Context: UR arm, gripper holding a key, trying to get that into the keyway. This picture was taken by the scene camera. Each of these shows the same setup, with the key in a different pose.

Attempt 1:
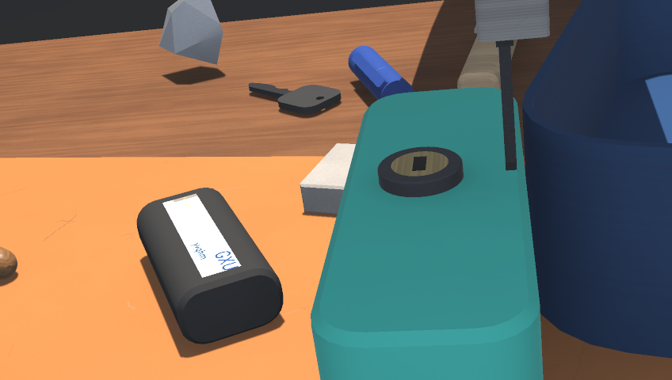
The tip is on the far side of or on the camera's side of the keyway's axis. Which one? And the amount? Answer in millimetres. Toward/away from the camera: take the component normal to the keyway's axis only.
Camera's side, 6.5 mm

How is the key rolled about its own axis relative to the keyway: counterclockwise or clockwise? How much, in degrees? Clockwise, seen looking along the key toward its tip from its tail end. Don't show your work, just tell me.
0.0°

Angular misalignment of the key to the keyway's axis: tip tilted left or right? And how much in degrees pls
0.0°
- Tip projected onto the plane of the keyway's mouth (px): (511, 168)

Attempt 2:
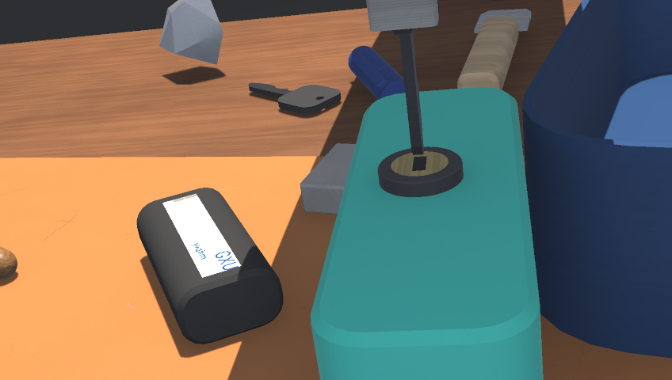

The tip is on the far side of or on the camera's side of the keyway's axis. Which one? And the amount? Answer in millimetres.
0.0 mm

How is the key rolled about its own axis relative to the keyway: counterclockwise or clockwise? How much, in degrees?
0.0°

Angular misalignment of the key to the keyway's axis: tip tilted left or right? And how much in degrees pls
0.0°
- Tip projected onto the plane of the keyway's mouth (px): (419, 163)

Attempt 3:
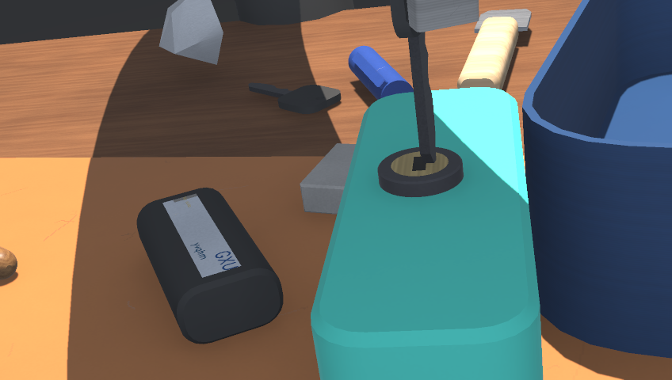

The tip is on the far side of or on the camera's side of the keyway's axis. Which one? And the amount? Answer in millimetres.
Camera's side, 0.1 mm

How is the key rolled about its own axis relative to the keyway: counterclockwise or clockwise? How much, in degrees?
Clockwise, 10.5°

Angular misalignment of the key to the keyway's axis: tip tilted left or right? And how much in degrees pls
Right, 0.2°
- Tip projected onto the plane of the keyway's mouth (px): (430, 162)

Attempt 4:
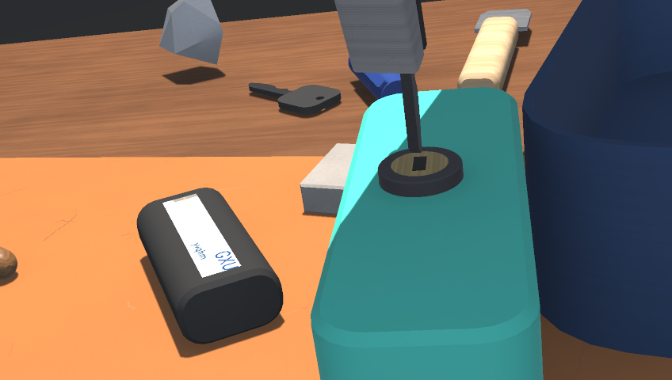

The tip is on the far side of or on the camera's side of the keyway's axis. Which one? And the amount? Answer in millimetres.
Far side, 1.6 mm

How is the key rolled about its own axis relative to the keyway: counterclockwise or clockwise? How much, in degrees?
Clockwise, 3.8°
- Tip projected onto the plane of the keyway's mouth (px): (417, 160)

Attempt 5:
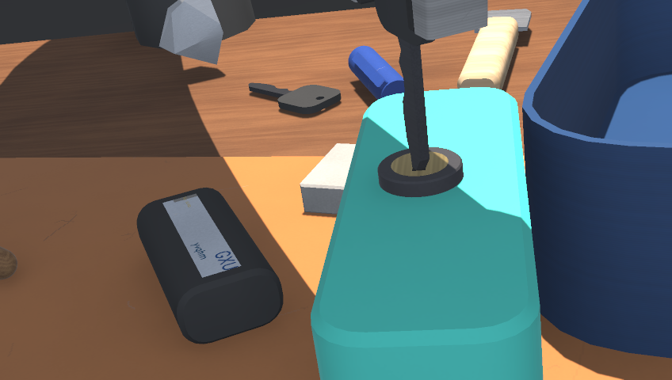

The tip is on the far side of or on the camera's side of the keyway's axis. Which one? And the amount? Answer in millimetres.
Camera's side, 4.5 mm

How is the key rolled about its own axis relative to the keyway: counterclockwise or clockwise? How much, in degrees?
Counterclockwise, 28.6°

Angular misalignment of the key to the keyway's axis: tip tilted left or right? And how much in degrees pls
Left, 0.7°
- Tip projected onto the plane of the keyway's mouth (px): (419, 172)

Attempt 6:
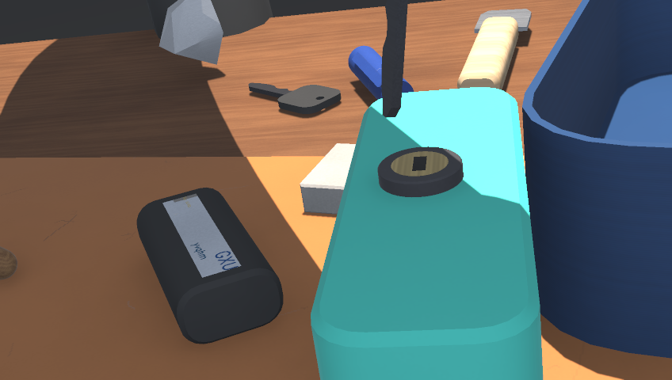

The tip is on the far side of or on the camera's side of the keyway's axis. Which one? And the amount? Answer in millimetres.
Far side, 1.9 mm

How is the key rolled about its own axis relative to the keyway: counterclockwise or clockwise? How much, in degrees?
Counterclockwise, 27.3°

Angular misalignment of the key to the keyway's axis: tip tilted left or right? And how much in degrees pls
Left, 9.5°
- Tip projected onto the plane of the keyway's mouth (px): (394, 162)

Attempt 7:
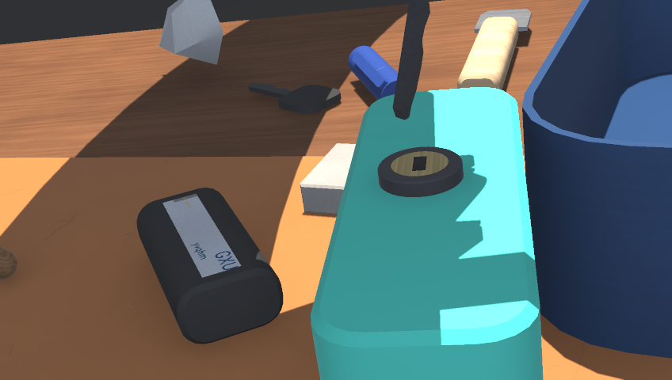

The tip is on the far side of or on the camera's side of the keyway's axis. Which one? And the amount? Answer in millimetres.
Far side, 2.2 mm

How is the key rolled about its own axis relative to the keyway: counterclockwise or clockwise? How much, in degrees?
Clockwise, 23.5°

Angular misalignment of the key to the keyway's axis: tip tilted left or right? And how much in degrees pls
Left, 14.1°
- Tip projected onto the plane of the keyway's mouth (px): (407, 160)

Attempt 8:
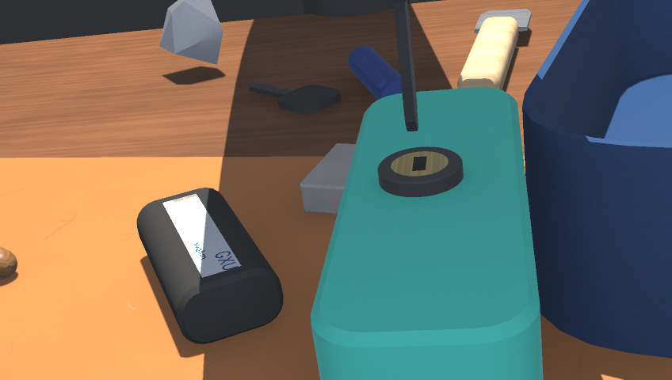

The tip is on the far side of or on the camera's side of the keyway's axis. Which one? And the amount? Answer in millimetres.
Far side, 1.1 mm

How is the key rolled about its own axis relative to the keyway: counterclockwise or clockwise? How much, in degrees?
Clockwise, 1.6°

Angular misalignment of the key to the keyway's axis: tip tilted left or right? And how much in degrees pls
Left, 0.5°
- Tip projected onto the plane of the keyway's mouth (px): (416, 161)
